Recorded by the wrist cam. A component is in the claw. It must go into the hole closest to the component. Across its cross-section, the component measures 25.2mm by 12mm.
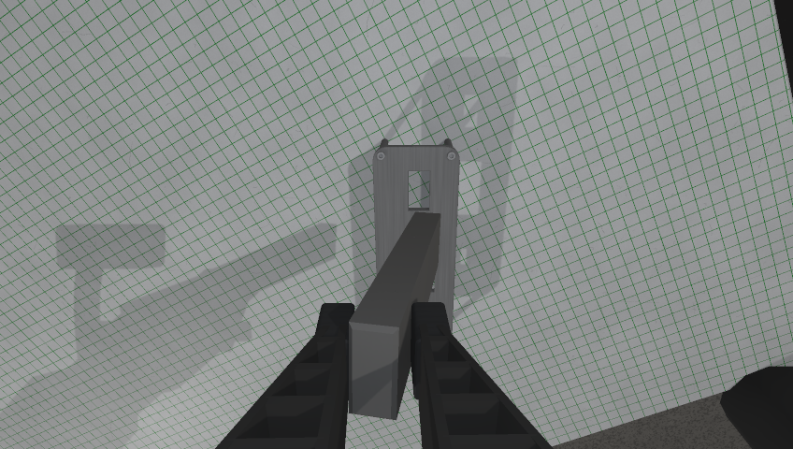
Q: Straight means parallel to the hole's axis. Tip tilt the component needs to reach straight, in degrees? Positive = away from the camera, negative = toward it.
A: -8°

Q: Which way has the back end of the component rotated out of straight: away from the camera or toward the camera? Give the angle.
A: Toward the camera, 8°

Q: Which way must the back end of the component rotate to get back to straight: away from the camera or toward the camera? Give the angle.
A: Away from the camera, 8°

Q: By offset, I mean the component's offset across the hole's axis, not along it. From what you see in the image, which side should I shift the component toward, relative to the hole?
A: The left

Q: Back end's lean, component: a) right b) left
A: b

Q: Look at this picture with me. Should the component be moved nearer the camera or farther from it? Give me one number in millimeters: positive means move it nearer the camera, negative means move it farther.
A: -5 mm
